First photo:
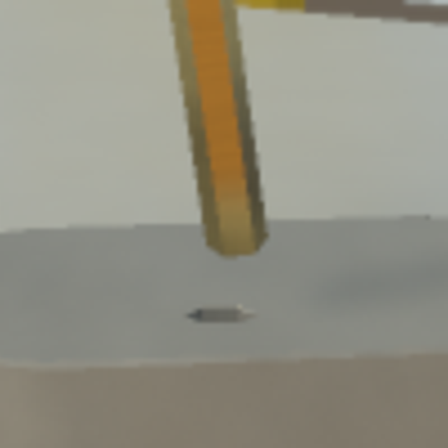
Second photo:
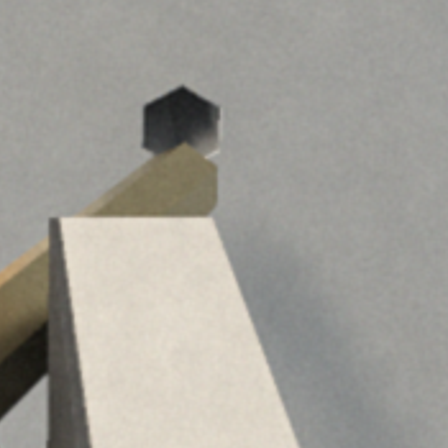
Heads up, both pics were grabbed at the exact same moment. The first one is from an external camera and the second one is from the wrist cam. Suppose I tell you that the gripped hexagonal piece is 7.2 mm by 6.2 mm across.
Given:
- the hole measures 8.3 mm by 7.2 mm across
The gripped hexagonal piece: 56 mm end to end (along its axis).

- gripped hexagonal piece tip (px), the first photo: [237, 241]

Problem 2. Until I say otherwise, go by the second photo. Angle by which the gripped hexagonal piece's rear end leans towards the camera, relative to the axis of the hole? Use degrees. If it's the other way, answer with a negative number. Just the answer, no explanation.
10.2

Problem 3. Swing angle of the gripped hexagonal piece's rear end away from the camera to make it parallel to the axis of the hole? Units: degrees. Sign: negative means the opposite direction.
10.2
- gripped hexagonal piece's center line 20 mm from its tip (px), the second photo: [116, 239]

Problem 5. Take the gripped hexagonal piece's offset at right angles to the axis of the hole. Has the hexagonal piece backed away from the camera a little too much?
Yes
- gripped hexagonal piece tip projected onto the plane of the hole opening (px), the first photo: [240, 314]
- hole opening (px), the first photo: [221, 314]
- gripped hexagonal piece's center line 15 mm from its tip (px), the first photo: [219, 123]
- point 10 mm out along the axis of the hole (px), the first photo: [217, 227]

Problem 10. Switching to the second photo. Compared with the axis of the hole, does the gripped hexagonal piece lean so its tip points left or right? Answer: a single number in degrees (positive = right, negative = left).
17.1
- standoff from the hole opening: 8 mm
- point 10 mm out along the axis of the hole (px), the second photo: [188, 165]
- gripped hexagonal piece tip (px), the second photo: [183, 181]
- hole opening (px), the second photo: [181, 128]
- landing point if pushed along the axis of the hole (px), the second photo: [178, 150]

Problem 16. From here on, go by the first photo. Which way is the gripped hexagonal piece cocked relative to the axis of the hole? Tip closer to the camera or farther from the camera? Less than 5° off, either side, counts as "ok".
farther

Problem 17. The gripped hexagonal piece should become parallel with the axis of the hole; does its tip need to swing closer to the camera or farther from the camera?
closer

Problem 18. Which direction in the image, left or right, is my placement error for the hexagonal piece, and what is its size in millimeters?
Right, 2 mm

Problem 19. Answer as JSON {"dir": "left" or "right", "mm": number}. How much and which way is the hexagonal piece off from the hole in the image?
{"dir": "right", "mm": 2}
